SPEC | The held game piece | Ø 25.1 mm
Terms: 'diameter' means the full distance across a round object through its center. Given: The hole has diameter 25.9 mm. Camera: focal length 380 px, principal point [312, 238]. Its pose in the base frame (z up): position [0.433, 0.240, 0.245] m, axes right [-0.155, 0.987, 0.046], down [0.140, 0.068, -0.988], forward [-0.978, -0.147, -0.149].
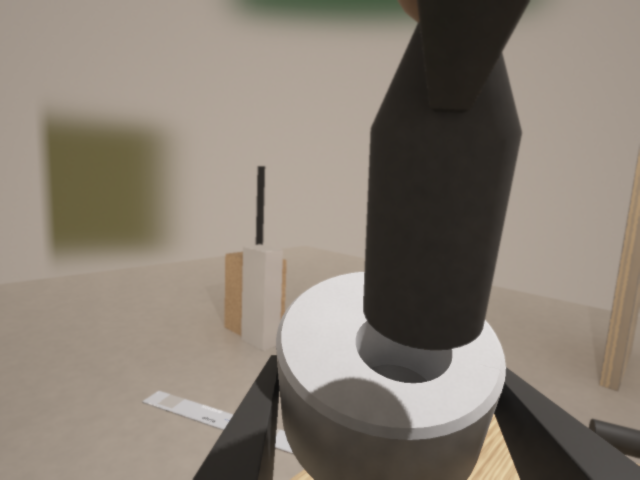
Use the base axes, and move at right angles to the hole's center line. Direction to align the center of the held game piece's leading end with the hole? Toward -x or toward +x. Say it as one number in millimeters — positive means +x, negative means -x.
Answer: -11
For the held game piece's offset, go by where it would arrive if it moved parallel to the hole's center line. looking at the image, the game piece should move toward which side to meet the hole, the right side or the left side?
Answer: the left side
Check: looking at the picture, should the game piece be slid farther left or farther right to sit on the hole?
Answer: Farther left
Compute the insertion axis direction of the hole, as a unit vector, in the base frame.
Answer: [-0.36, 0.00, -0.93]
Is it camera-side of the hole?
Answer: Yes.
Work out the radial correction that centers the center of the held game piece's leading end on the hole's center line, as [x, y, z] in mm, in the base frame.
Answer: [-11.3, -1.1, 4.4]
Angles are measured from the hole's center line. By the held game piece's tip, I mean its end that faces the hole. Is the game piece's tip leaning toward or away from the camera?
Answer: It's leaning toward the camera.
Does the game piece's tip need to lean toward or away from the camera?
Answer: It needs to lean away from the camera.
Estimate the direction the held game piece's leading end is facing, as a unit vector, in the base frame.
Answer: [-0.27, 0.02, -0.96]
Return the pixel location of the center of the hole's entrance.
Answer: [402, 344]
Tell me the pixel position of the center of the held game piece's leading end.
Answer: [420, 313]
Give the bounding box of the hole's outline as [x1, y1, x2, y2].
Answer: [355, 313, 452, 383]
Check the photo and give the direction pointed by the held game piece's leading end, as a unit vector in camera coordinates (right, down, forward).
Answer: [0.02, 0.92, 0.40]
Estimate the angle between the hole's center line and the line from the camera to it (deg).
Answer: 46°
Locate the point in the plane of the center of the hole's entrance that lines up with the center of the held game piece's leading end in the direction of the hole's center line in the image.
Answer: [409, 380]
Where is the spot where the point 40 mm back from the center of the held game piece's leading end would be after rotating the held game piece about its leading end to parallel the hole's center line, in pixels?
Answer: [451, 126]
